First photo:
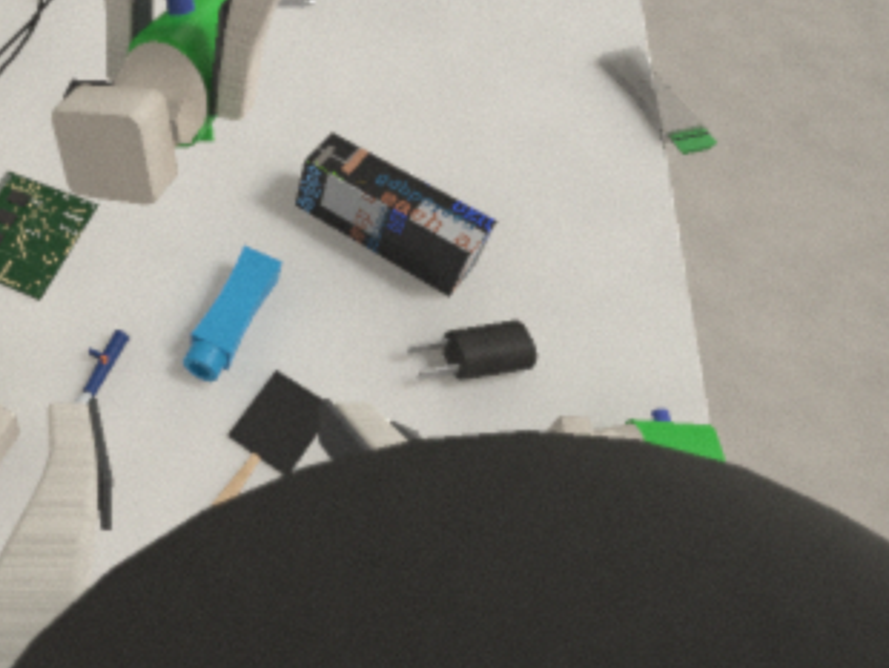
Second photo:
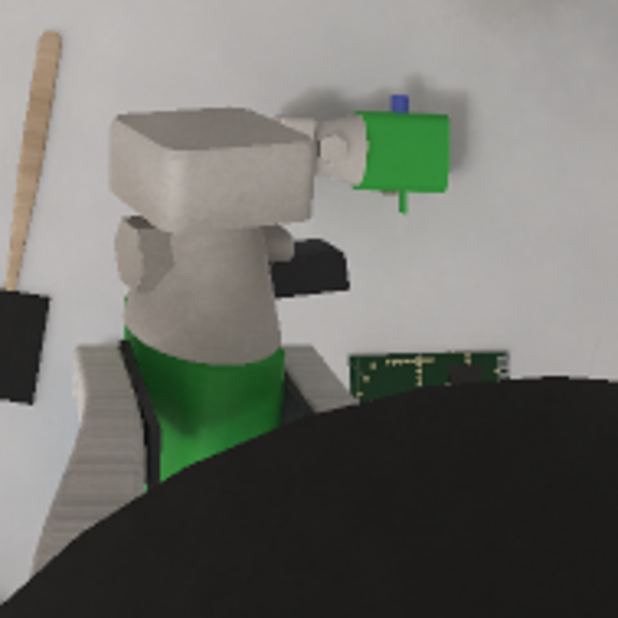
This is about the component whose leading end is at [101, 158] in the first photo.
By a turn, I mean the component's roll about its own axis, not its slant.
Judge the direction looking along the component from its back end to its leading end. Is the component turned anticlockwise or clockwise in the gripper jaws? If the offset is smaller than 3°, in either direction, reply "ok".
clockwise
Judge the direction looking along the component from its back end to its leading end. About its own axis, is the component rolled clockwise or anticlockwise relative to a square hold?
clockwise
